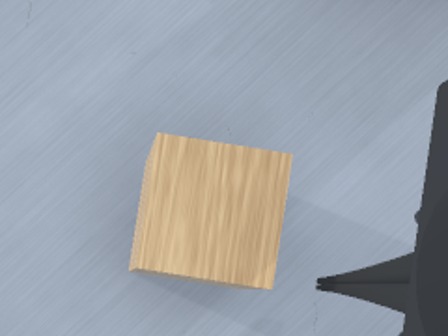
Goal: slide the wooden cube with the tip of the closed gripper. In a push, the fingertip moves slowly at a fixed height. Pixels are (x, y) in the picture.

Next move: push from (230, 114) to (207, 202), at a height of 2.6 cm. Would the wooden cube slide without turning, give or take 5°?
Yes

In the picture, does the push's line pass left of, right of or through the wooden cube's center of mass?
Through it

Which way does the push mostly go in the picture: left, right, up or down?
down
